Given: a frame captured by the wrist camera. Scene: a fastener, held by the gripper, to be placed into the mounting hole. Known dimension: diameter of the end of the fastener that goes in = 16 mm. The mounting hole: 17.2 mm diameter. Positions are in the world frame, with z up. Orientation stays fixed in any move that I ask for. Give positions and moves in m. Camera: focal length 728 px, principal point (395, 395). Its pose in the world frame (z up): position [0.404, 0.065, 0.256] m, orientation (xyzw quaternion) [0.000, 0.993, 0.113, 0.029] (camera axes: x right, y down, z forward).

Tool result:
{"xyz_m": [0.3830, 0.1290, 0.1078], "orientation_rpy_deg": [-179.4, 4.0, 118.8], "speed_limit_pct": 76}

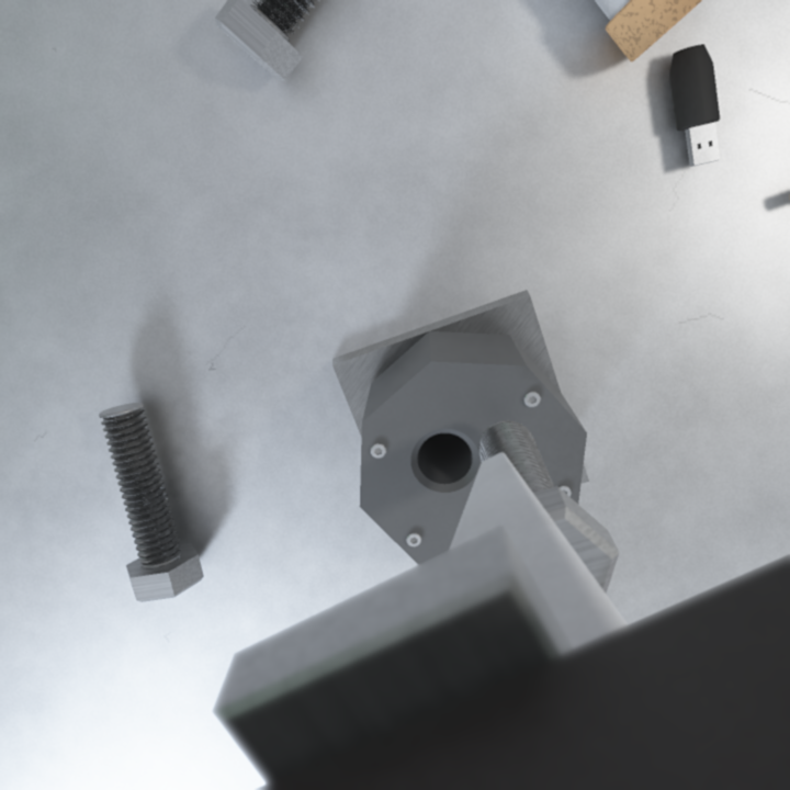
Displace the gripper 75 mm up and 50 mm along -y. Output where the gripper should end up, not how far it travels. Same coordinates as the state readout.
[0.3830, 0.0790, 0.1828]
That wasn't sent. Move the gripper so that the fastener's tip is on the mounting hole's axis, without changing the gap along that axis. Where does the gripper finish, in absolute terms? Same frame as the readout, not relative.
[0.3997, 0.1395, 0.1075]
